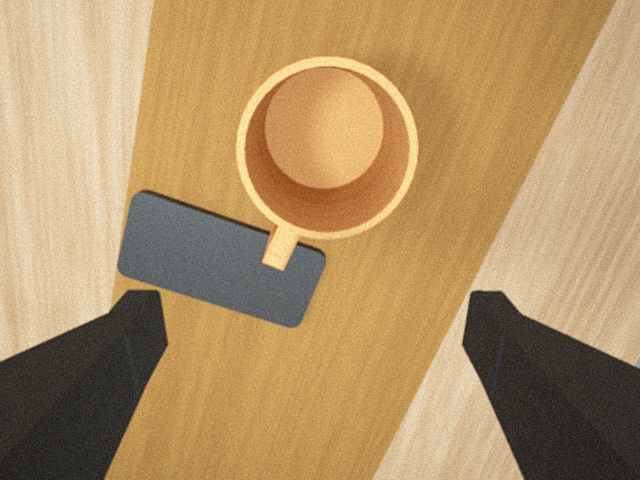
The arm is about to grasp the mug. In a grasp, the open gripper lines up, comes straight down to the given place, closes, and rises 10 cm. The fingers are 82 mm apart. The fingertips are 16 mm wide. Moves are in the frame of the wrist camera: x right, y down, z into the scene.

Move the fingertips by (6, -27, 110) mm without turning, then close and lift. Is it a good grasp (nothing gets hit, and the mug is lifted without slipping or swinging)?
Yes.

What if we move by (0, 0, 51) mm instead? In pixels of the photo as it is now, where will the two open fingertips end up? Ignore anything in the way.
(213, 294) and (420, 294)

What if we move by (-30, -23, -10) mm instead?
(27, 233) and (357, 235)

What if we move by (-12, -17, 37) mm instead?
(171, 251) and (397, 251)

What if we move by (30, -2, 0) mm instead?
(276, 310) and (575, 310)
